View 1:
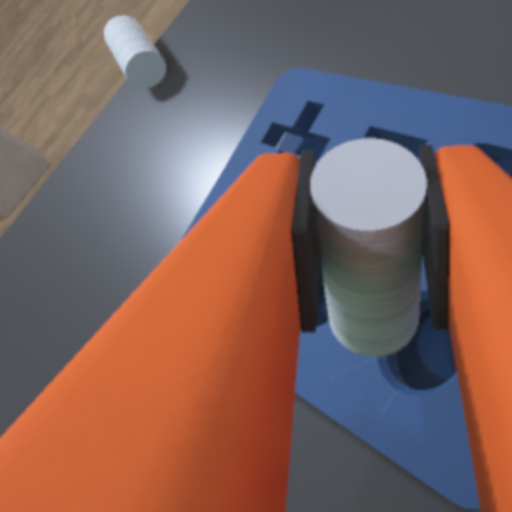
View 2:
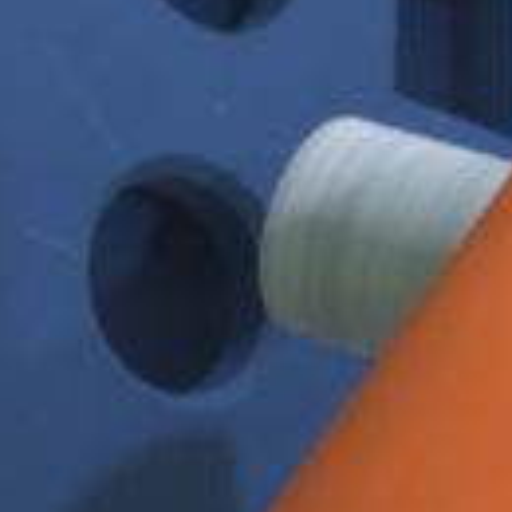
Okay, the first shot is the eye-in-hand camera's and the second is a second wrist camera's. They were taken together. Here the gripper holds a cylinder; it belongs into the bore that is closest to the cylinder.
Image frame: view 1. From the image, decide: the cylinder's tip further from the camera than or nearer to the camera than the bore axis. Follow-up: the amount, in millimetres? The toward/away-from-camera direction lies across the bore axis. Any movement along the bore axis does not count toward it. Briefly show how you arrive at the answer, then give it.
View 1: tip at [373, 314], bore at [422, 341]
View 2: tip at [324, 224], bore at [193, 280]
Let g be the gap along the axis, d the offset away from view 1's camera, and s the offset downward in view 1
s ≈ 0.7 mm
In view 1 it looks 9.4 mm out along the axis: 0.55 g + 0.83 d = 9.4
In view 2 it looks -1.5 mm across the axis (down is positive): -0.89 d - 0.45 s = -1.5
Solving: g = 15.1 mm, d = 1.3 mm
So: further, 1.3 mm
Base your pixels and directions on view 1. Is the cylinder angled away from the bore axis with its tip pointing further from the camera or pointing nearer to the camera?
further
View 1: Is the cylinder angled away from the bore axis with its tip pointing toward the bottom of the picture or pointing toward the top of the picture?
down
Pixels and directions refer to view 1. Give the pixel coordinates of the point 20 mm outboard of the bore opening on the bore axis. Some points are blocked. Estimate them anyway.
[365, 304]
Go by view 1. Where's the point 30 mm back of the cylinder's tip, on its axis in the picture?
[369, 215]
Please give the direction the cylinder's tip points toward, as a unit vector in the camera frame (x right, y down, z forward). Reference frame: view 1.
[0.08, 0.66, 0.75]
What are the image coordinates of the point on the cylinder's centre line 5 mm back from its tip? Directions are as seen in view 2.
[384, 242]
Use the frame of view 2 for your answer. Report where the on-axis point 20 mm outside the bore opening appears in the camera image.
[380, 231]
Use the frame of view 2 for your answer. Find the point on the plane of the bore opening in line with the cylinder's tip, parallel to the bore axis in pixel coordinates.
[188, 261]
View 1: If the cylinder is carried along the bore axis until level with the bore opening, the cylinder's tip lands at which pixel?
[414, 340]
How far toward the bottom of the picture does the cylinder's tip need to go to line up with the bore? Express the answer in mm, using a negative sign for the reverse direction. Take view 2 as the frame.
+1.5
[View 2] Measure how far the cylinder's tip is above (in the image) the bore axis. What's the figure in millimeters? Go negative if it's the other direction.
+1.5
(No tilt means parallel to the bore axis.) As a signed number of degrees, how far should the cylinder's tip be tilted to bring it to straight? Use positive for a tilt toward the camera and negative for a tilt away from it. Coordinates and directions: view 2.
-12°
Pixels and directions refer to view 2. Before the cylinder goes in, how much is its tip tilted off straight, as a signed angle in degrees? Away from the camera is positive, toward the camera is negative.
-12°
